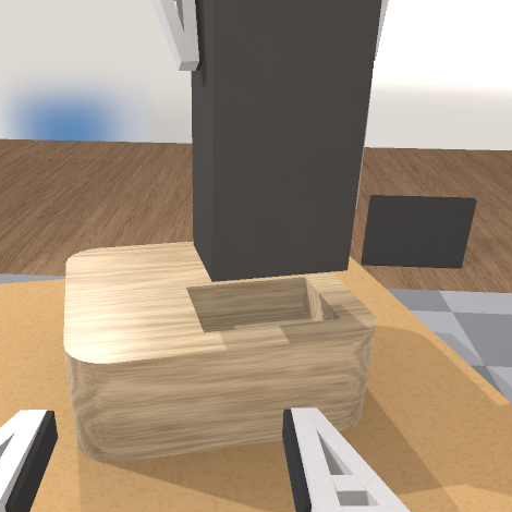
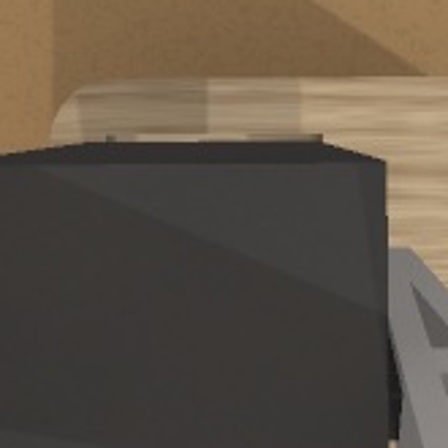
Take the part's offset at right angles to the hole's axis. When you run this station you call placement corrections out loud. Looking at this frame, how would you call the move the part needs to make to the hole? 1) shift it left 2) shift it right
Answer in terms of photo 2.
2
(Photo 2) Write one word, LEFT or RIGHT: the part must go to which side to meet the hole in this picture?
RIGHT
